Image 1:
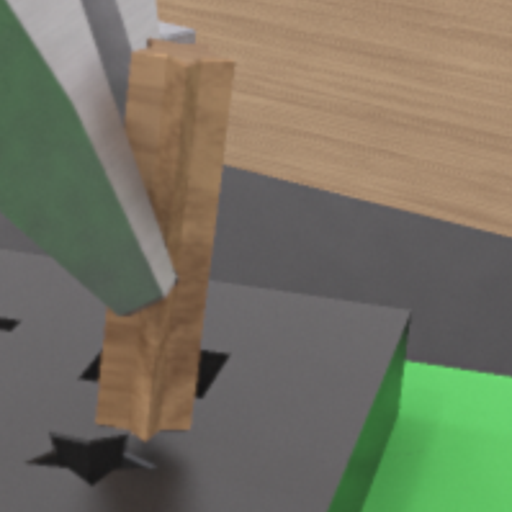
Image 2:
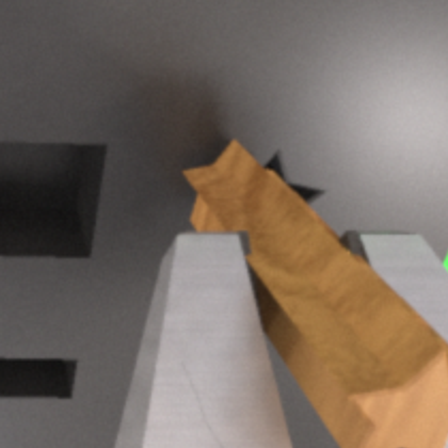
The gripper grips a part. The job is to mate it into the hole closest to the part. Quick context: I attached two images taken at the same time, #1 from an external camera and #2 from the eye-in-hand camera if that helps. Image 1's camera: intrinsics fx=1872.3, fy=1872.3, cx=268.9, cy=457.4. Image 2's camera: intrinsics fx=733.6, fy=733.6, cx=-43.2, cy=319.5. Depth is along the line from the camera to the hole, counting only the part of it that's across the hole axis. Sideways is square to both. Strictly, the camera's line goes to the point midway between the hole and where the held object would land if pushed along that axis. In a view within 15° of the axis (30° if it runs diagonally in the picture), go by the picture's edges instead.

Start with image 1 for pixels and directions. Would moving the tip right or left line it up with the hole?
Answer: left

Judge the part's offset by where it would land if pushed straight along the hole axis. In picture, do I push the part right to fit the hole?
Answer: No

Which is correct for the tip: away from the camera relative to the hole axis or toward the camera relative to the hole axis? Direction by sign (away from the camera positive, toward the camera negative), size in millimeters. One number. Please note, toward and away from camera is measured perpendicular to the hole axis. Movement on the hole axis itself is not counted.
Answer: 6

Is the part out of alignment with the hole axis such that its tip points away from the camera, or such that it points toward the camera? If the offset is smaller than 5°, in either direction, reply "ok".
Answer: ok

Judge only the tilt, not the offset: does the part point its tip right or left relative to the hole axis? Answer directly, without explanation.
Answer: left
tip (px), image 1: (141,421)
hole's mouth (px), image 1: (90,455)
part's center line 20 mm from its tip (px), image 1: (158,272)
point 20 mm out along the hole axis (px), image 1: (97,303)
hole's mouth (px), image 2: (262,207)
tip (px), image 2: (224,184)
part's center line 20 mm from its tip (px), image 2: (282,254)
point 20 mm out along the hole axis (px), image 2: (320,285)
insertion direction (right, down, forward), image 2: [0.00, -0.58, 0.81]
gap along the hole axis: 2 mm
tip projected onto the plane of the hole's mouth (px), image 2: (218,176)
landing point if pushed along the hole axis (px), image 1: (140,439)

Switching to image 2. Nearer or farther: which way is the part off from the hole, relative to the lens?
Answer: Nearer
